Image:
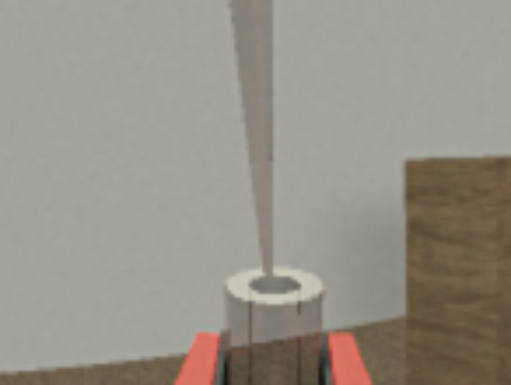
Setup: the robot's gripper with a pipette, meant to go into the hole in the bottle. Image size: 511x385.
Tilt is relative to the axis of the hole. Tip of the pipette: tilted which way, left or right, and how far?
2.8° to the right

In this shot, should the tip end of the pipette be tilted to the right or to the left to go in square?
It should be tilted to the left.

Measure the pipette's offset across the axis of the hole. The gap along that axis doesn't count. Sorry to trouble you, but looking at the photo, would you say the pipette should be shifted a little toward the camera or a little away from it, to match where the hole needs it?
away

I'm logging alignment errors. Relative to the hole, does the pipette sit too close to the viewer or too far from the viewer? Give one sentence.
It sits too close to the viewer.

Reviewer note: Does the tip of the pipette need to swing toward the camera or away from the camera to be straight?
The tip needs to swing 19.7° toward the camera.

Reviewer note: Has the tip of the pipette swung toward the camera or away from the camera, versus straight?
The tip has swung 19.7° away from the camera.

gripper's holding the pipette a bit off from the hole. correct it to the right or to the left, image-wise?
to the right

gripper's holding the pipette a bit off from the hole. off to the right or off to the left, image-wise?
to the left
